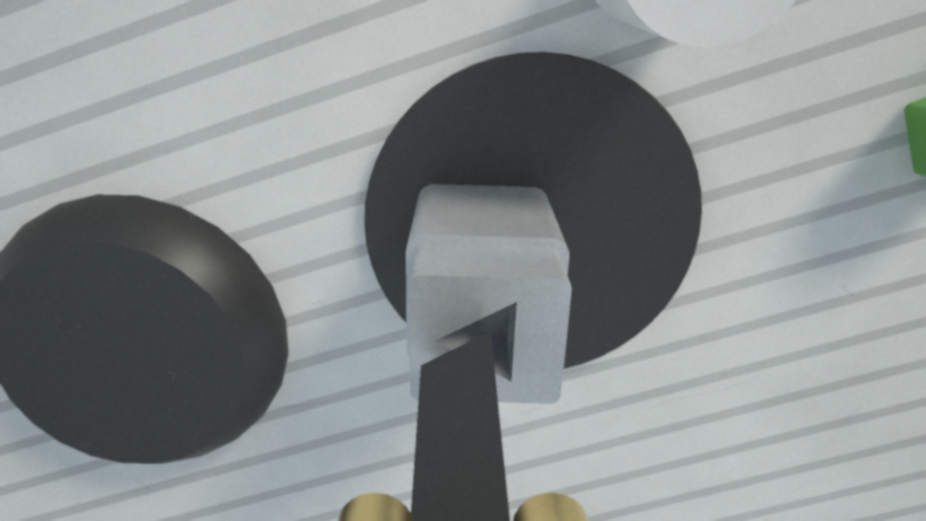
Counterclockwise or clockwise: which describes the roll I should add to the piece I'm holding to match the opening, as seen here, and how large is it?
Clockwise, 2°.
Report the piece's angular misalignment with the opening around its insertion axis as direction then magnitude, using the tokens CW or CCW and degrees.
CCW 2
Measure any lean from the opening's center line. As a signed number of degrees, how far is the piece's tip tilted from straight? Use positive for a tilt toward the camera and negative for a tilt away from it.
+4°
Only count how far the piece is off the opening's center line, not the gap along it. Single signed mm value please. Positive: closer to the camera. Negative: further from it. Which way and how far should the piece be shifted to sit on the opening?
2.9
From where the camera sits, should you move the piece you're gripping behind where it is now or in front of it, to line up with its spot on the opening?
In front
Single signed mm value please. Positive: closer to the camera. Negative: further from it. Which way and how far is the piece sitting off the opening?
-2.9
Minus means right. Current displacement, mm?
4.2 mm
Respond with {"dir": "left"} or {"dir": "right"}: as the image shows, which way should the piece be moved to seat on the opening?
{"dir": "right"}
